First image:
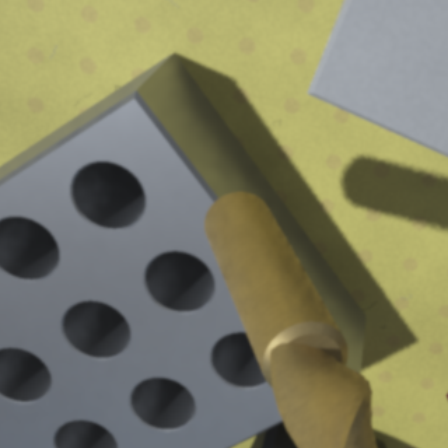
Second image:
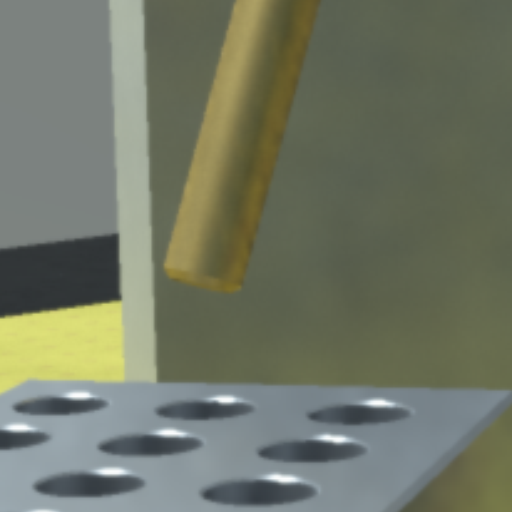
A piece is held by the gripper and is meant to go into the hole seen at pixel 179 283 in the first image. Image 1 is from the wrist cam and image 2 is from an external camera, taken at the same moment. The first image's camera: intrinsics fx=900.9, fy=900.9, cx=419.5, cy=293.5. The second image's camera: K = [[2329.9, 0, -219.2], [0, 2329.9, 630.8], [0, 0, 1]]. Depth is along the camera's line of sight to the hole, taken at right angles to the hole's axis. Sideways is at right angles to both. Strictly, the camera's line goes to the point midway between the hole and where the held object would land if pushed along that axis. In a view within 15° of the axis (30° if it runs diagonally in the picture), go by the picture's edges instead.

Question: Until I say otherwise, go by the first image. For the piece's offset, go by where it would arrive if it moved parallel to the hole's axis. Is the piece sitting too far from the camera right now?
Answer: No

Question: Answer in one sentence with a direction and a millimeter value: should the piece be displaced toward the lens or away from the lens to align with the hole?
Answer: It should be displaced 26 mm away from the lens.

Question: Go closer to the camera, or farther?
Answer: Farther.

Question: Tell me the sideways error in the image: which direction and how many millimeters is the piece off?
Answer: Right, 5 mm

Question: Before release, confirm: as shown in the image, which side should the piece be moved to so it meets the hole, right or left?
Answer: Left

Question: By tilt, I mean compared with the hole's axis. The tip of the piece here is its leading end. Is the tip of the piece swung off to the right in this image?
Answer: No.

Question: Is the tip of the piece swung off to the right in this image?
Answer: No.
